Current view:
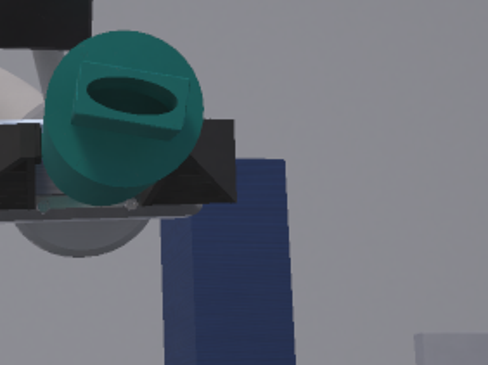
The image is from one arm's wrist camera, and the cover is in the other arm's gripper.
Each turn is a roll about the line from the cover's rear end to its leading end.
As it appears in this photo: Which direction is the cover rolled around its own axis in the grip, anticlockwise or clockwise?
Clockwise
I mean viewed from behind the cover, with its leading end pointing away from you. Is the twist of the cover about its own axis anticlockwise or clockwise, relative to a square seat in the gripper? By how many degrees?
Anticlockwise, 11°
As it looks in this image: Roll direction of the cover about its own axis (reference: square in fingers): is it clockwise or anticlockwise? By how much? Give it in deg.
Clockwise, 11°
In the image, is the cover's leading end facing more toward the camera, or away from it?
Toward
